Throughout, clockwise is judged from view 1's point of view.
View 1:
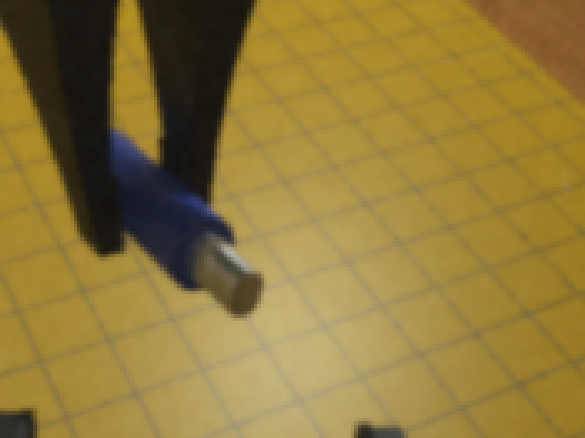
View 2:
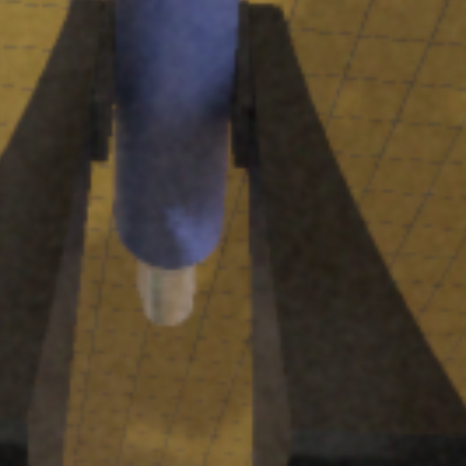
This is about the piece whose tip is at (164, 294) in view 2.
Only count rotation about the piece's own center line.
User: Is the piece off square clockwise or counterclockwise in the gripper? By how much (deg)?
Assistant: Clockwise, 15.6°

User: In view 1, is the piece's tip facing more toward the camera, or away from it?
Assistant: Toward
